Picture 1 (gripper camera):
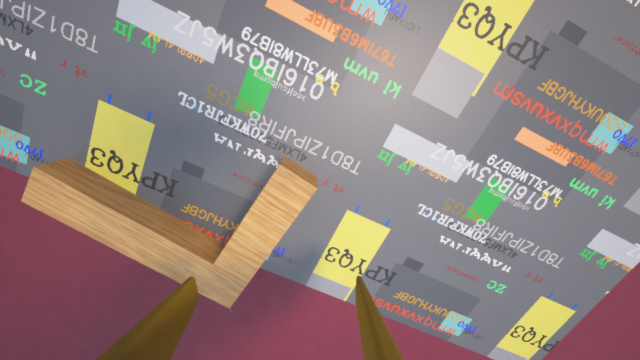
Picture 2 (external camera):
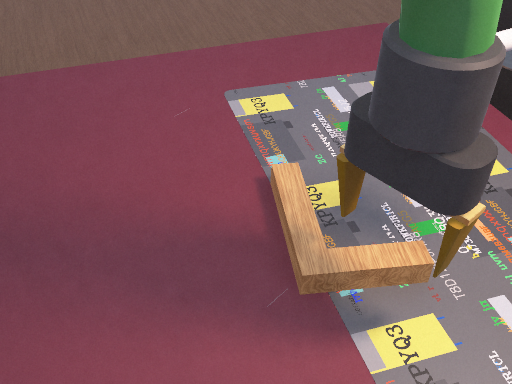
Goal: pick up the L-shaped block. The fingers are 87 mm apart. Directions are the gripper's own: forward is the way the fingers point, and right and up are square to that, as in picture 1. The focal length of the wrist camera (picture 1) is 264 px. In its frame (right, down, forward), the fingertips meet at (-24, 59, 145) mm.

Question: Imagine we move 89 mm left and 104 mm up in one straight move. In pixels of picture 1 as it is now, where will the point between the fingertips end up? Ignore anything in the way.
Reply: (53, 87)

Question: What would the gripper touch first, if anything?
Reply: Nothing
